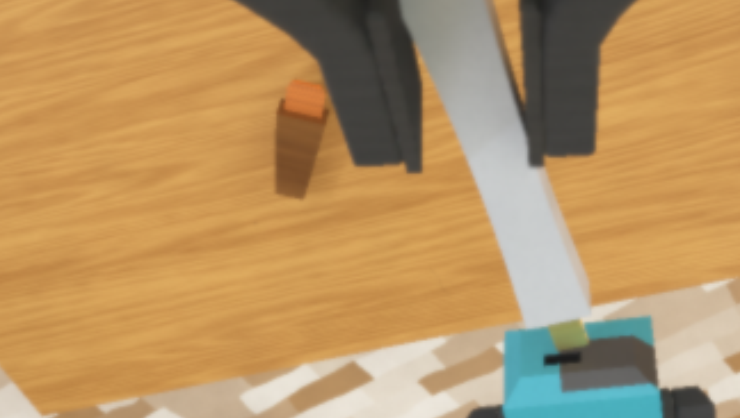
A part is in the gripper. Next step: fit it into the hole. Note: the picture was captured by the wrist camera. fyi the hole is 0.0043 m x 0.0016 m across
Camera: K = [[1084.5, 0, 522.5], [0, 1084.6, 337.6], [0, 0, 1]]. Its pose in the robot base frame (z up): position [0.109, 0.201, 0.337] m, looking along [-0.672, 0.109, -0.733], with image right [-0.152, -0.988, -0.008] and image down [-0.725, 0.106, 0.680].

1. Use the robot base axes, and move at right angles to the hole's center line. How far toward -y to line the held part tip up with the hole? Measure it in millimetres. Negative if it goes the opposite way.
-1.4

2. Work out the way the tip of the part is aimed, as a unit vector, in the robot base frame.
[-0.99, -0.12, -0.07]

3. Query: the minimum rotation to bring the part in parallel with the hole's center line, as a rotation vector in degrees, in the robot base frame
[0, 0, -7]

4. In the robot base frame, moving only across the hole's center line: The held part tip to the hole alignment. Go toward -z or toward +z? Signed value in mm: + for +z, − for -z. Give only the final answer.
+1.1

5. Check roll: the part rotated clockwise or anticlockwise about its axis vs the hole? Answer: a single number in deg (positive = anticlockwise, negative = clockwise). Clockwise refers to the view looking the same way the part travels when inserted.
+1

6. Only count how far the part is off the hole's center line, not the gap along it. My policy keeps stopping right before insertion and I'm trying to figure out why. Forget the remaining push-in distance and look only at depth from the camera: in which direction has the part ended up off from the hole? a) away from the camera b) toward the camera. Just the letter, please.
a

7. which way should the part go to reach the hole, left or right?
left

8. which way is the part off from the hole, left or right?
right

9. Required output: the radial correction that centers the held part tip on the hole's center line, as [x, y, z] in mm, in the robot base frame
[-0.1, 1.4, 1.1]

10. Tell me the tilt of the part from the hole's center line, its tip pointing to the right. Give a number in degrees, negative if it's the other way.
+7
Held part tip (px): [572, 344]
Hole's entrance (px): [562, 358]
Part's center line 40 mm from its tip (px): [467, 54]
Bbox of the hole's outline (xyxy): [543, 351, 580, 365]
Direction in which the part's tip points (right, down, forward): [0.27, 0.66, 0.70]
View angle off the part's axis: 44 degrees
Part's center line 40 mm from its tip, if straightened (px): [519, 45]
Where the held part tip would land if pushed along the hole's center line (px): [573, 350]
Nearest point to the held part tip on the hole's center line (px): [561, 353]
